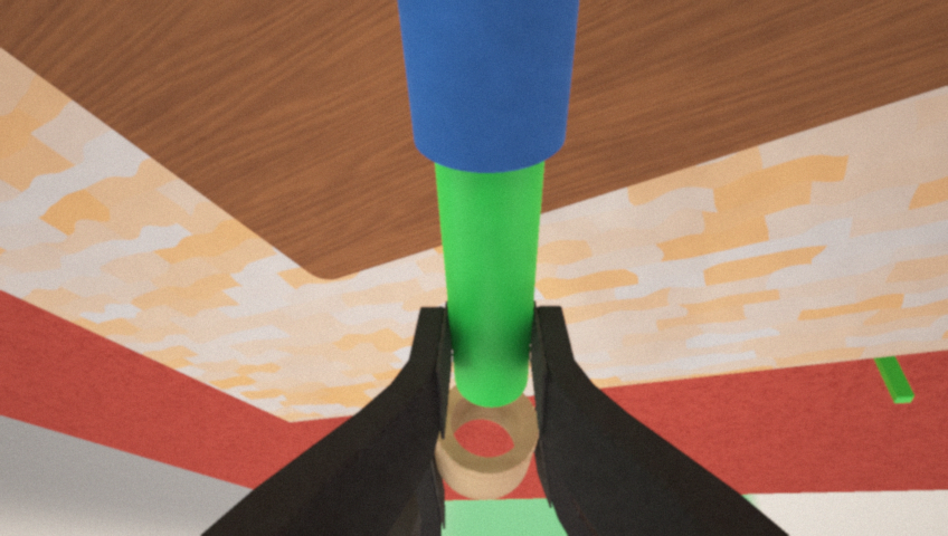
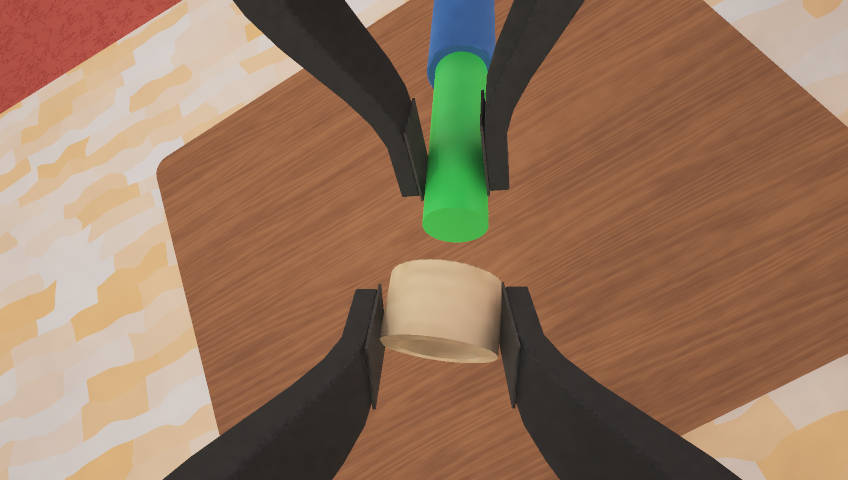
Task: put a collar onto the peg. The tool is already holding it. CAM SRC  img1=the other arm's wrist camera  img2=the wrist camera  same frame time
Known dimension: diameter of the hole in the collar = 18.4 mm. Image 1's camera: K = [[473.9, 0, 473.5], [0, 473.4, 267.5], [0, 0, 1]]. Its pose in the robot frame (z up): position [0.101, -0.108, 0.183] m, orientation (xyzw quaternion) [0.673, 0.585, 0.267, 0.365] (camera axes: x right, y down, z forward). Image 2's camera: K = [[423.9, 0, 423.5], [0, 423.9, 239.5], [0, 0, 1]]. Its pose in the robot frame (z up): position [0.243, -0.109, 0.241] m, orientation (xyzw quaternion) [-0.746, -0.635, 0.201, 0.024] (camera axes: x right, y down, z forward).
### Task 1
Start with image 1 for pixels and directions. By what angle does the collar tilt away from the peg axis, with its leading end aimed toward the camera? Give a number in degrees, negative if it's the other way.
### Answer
4.1
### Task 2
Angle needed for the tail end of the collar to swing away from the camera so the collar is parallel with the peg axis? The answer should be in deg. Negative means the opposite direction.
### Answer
-4.1
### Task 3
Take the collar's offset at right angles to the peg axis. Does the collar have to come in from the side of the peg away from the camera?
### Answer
No
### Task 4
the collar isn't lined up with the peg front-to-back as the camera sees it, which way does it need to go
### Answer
back, away from the camera
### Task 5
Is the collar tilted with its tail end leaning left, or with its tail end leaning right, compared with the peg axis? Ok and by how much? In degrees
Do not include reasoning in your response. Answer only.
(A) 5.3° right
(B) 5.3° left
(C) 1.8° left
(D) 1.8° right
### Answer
B
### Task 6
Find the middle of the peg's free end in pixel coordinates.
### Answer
(491, 375)
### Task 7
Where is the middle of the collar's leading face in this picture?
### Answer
(487, 421)
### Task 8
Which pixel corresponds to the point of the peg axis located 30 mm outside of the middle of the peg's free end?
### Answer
(491, 442)
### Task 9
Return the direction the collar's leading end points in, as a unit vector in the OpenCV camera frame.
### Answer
[0.06, -0.71, -0.70]
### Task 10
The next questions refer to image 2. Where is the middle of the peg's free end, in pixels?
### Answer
(455, 226)
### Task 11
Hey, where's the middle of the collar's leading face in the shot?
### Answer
(446, 281)
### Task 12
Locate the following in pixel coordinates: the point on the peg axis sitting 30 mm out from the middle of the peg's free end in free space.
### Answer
(450, 338)
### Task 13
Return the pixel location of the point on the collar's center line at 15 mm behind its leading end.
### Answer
(438, 344)
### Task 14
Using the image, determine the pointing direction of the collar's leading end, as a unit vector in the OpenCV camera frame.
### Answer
[0.15, -0.90, 0.42]
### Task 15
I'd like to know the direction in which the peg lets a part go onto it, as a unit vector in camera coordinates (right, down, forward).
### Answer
[0.07, -0.86, 0.50]
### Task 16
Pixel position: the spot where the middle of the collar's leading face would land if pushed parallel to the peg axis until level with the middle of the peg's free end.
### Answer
(449, 222)
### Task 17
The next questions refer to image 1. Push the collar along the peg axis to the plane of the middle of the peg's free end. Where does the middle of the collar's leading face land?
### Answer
(486, 382)
